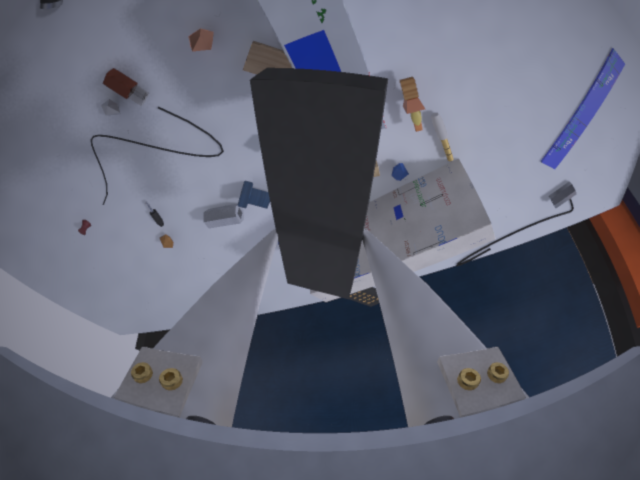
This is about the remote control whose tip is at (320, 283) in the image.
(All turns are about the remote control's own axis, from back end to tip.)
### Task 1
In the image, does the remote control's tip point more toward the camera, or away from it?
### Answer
away
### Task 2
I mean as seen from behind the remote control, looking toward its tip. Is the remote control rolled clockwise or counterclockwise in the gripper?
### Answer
clockwise
